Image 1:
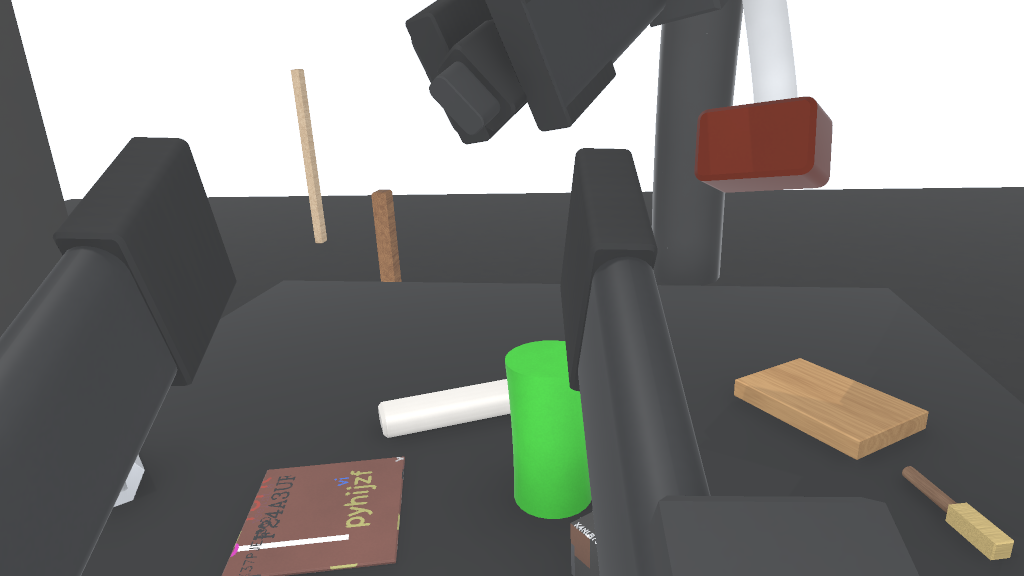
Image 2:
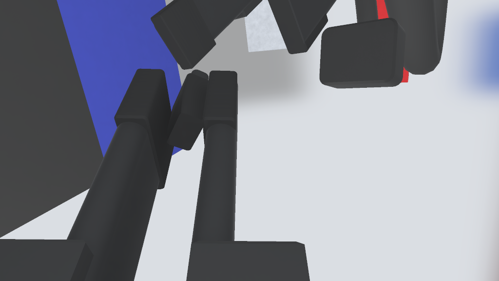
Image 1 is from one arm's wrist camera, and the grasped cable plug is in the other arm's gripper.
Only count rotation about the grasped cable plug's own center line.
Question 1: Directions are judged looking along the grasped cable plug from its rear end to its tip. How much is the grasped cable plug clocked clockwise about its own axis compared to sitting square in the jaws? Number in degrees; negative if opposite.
25.7

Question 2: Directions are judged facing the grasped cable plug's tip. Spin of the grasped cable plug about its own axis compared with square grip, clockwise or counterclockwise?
Counterclockwise

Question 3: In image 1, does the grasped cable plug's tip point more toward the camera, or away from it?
Toward
